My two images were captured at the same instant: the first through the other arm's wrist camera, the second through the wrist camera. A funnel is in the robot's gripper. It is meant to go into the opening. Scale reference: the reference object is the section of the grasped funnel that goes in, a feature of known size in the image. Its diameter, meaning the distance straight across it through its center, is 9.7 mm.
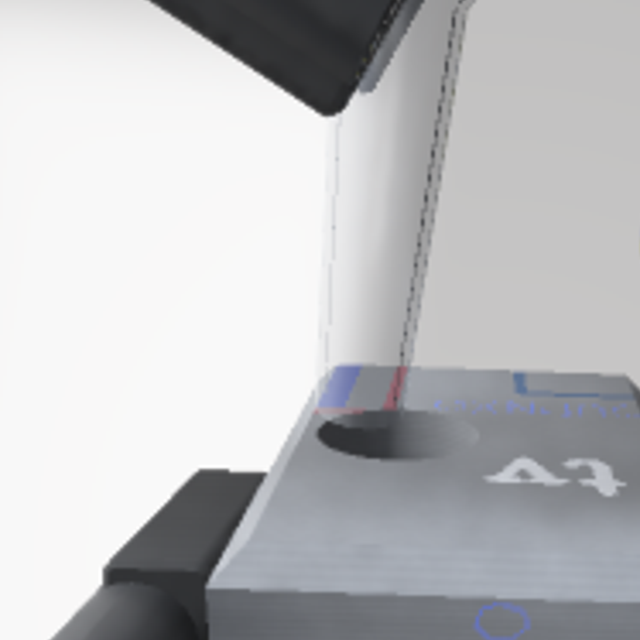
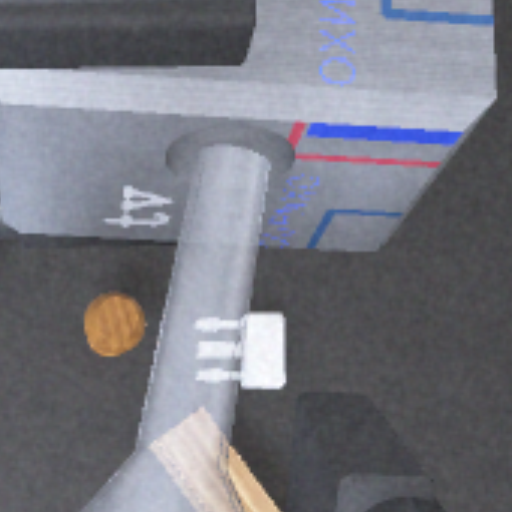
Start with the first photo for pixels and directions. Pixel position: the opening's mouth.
(398, 433)
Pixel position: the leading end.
(359, 408)
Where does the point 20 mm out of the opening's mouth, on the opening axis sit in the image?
(398, 195)
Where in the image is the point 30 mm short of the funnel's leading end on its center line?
(397, 33)
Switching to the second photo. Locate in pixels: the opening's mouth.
(229, 158)
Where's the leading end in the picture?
(233, 161)
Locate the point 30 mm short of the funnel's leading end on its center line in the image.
(184, 438)
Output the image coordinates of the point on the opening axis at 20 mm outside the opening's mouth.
(227, 332)
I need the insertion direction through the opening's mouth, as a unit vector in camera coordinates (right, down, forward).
[0.03, -0.98, 0.19]
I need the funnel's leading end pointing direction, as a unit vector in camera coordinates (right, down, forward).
[0.18, -0.98, 0.07]
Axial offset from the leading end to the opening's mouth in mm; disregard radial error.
2 mm
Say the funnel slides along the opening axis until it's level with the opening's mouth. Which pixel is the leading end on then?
(233, 142)
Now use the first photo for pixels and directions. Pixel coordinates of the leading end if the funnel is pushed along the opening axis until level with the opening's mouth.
(359, 432)
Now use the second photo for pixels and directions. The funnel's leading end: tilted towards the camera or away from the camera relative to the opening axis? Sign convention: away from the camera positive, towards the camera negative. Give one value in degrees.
-5.7
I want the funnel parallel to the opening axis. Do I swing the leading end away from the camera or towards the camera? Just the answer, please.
Away
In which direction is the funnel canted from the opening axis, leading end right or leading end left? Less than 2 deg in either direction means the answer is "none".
Right
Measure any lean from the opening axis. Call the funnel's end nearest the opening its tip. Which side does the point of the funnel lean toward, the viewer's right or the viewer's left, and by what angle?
The viewer's right, 8.7°
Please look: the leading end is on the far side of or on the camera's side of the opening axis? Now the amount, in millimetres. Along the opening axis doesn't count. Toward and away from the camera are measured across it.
Camera's side, 3 mm
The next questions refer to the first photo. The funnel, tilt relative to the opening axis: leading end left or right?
Left
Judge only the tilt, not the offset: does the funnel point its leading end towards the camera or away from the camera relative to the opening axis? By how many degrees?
Away, 8.5 deg
